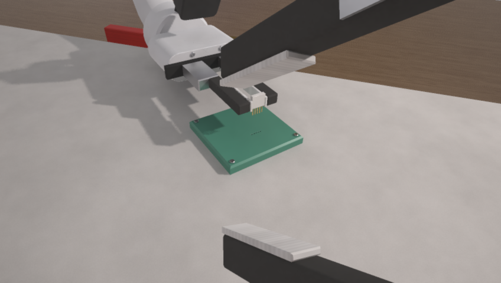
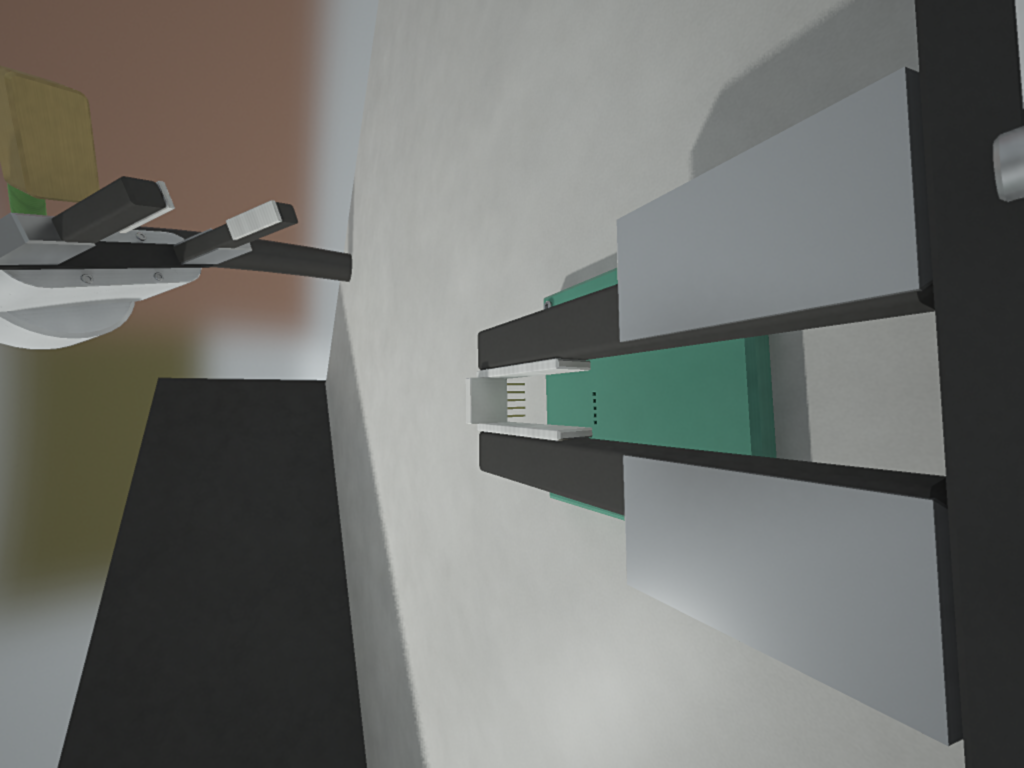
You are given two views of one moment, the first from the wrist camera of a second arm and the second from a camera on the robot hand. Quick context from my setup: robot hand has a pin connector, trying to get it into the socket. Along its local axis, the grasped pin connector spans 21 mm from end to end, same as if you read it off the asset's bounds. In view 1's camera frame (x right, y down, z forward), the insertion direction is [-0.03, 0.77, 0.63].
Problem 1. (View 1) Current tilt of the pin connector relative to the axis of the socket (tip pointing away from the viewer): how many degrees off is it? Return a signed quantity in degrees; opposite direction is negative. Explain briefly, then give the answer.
If it were straight, the pin connector would be seen about 56° from end-on
It's seen about 56° from end-on
Its back end leans 56 - 56 = 0°
So: 0
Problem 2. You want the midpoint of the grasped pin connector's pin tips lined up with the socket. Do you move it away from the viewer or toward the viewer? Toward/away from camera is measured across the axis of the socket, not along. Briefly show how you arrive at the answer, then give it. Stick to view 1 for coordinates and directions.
View 1: tip at x=256, y=113, socket at x=255, y=132
View 2: tip at x=524, y=399, socket at x=594, y=408
Let g be the gap along the axis, d the offset away from view 1's camera, and s the offset to the right in view 1
s ≈ -0.1 mm
In view 1 it looks 18.1 mm out along the axis: 0.79 g + 0.61 d = 18.1
In view 2 it looks 22.3 mm out along the axis: 0.7 g - 0.56 d + 0.43 s = 22.3
Solving: g = 27.3 mm, d = -5.7 mm
So: away
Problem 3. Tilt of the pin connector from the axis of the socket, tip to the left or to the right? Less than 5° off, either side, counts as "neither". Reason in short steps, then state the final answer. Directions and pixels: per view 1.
Tip at x=256, y=113
20 mm back along its center line: x=258, y=94
If it were straight, that would be at x=258, y=94
The difference has a component of 0.0 px to the right
At about 1.12 px/mm, that's 0.0 / 1.12 = 0.0 mm
Its back end leans asin(0.0 / 20) = 0° that way
So: neither
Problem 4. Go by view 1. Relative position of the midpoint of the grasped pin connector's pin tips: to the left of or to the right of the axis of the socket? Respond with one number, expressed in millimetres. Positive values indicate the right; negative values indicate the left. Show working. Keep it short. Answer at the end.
Tip at x=256, y=113, socket at x=255, y=132
Gap along the axis ≈ 27.2 mm
Pushed straight in, it lands at x=255, y=136
Its miss has a component of 0.1 px to the left
Scale that way ≈ 1.01 px/mm
Offset = 0.1 / 1.01 = 0.1 mm
So: -0.1
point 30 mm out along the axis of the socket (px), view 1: x=257, y=107
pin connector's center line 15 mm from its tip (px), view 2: x=484, y=400
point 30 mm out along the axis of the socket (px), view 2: x=525, y=410
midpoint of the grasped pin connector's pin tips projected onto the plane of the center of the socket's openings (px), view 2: x=585, y=398
